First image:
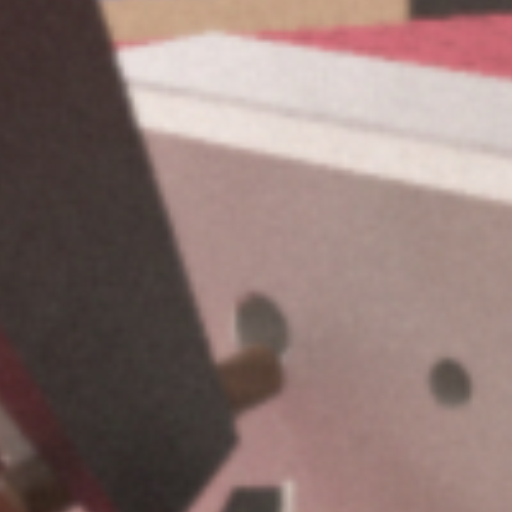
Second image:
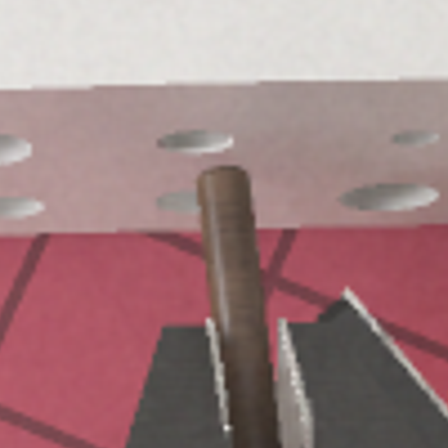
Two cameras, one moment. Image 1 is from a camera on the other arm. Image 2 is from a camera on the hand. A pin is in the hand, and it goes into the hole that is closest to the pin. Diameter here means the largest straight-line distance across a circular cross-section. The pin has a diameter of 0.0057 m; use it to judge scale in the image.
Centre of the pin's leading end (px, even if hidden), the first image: (264, 370)
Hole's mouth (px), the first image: (259, 331)
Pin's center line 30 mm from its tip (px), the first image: (66, 475)
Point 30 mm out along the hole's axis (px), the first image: (41, 414)
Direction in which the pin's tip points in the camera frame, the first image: [0.55, -0.37, 0.75]
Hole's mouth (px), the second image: (195, 142)
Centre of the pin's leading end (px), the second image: (221, 171)
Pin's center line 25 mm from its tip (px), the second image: (249, 409)
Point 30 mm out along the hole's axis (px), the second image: (203, 432)
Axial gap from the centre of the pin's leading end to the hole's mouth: 2 mm
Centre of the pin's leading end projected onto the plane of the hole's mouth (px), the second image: (220, 150)
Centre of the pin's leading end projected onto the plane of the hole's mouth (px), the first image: (280, 364)
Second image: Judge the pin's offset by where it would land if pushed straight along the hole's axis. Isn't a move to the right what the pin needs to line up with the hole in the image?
No
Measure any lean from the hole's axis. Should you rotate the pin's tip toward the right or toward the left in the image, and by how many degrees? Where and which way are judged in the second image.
Toward the right, 5°
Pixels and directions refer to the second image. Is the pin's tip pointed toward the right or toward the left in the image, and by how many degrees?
Toward the left, 5°
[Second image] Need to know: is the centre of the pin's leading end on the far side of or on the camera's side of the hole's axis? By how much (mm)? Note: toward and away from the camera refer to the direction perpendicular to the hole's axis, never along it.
Far side, 3 mm
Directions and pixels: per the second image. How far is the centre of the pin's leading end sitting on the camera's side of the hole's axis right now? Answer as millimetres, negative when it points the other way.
-3
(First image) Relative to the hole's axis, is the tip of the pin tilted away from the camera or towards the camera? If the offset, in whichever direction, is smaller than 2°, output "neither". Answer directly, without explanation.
Away
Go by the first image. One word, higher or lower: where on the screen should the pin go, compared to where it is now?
higher
